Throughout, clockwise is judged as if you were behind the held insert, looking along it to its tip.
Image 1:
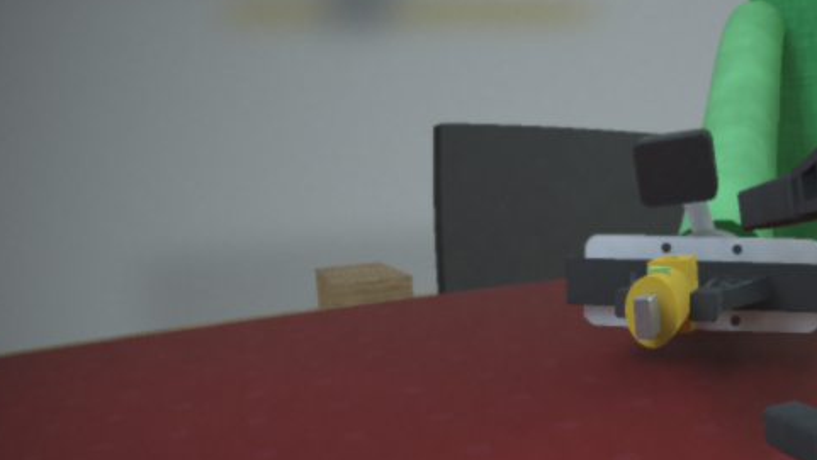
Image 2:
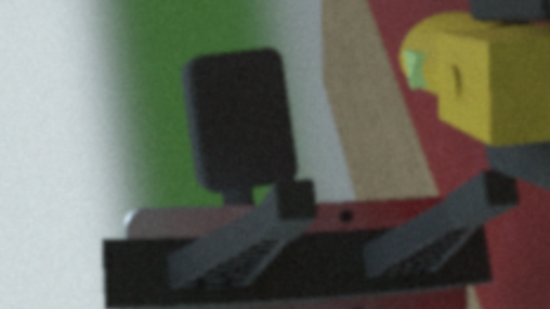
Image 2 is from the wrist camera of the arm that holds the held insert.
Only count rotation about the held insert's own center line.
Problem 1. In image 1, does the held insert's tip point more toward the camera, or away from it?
toward
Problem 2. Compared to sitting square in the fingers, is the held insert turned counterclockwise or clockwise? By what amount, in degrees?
clockwise, 4°
